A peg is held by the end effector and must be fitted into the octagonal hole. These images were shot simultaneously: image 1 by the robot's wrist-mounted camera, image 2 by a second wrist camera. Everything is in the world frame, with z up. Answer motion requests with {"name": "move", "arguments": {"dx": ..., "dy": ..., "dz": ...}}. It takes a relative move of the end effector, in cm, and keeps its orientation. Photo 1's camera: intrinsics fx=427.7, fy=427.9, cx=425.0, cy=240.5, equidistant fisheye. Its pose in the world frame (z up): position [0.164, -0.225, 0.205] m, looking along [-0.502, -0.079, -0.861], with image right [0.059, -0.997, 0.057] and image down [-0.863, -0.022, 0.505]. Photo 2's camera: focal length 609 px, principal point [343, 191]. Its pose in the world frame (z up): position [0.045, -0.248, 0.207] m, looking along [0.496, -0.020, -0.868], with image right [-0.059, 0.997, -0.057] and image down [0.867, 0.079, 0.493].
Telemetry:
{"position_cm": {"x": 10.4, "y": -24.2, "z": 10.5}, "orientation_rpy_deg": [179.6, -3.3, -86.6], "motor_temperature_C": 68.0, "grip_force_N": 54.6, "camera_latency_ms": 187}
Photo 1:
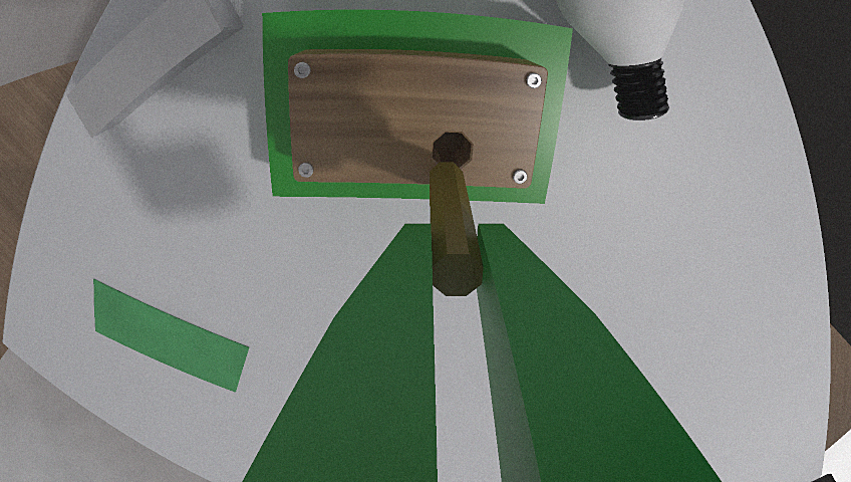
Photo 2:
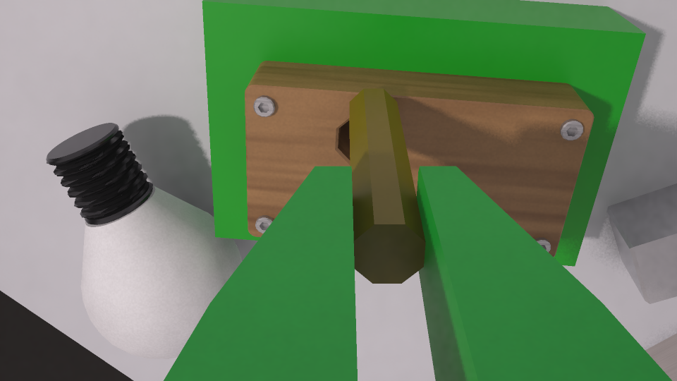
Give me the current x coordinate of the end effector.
10.4
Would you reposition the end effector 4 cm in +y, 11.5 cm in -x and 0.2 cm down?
{"name": "move", "arguments": {"dx": -11.5, "dy": 4.0, "dz": -0.2}}
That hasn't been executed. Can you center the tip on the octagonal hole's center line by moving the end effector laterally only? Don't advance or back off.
{"name": "move", "arguments": {"dx": 1.0, "dy": -0.2, "dz": 0.0}}
